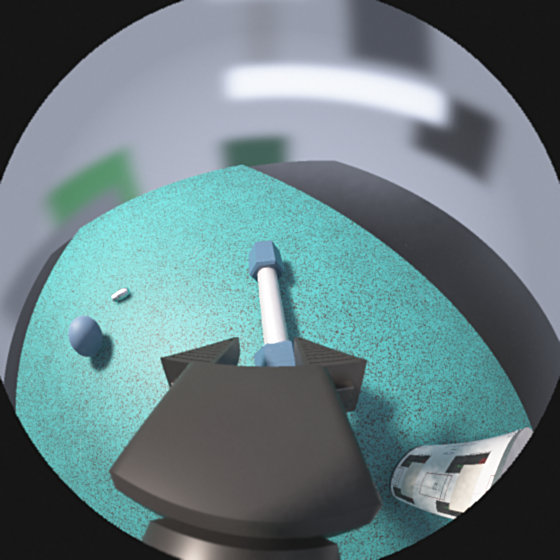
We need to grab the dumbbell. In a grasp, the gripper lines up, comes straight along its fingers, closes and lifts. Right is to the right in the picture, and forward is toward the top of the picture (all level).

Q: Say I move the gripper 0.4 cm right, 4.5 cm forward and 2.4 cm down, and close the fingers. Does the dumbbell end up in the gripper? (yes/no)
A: no

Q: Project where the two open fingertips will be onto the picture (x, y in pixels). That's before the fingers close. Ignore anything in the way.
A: (253, 312) and (294, 312)

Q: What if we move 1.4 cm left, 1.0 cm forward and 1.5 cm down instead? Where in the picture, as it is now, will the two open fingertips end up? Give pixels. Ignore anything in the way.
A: (228, 340) and (275, 341)

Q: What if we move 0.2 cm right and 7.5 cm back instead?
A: (234, 447) and (299, 448)

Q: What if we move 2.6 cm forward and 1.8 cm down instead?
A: (246, 326) and (291, 326)

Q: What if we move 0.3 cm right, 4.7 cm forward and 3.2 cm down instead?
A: (254, 315) and (293, 314)

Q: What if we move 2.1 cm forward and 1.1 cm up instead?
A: (240, 314) and (293, 313)

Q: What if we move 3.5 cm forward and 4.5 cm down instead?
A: (251, 331) and (290, 330)

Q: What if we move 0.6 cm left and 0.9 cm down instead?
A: (234, 349) and (285, 349)
